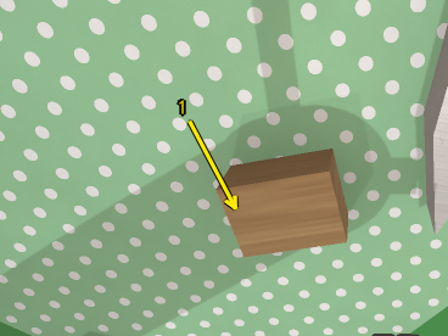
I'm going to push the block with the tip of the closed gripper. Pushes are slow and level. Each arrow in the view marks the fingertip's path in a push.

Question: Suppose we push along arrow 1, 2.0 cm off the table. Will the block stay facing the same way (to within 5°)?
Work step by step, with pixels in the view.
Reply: The push goes from (190, 122) to (235, 207).
In the view, it goes mostly down.
The center of mass is at (287, 203). Projected to the push's height, it's at (286, 209).
The push's line passes left of the center of mass.
Pushing down, left of the center of mass, turns it counterclockwise.
Answer: No.
